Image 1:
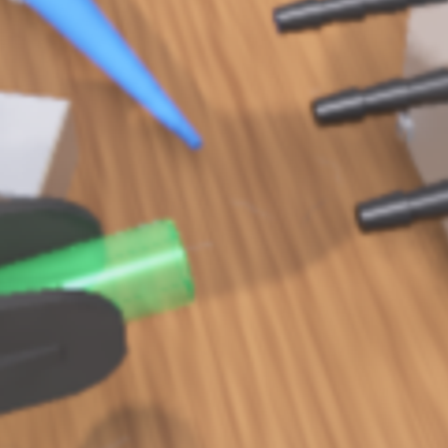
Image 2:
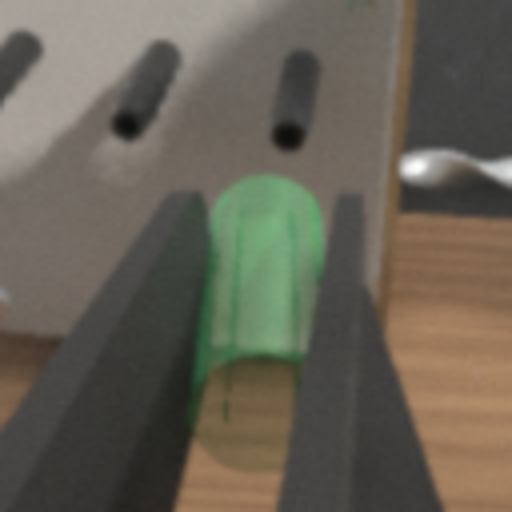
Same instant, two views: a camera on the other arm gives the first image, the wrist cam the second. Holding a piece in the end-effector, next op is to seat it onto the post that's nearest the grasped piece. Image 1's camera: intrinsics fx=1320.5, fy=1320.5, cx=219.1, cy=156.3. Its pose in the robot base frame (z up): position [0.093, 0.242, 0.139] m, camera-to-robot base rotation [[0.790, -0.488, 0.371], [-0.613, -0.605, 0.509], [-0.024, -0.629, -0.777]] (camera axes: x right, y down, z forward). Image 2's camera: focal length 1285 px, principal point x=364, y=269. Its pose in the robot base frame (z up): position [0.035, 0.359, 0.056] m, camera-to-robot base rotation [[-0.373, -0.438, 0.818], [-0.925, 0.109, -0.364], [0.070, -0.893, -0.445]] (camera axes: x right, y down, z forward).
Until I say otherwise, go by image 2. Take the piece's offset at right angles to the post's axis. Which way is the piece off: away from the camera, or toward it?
away
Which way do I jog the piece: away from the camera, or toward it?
toward
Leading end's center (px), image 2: x=266, y=225
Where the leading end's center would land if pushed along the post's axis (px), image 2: x=283, y=142
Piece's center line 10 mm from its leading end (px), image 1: x=104, y=283
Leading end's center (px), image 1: x=181, y=260
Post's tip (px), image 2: x=288, y=137
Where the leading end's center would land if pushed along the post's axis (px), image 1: x=357, y=219
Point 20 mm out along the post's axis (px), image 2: x=274, y=206
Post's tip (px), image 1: x=358, y=219
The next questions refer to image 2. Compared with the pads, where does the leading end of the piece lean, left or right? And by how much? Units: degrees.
Left, 5 degrees
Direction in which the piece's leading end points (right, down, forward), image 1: [0.94, -0.27, 0.18]
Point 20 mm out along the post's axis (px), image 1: x=206, y=255
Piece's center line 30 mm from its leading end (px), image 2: x=262, y=387
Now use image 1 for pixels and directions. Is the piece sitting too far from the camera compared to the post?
Yes
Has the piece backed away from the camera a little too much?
Yes
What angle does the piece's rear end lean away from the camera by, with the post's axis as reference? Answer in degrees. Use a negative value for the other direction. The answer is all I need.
-2
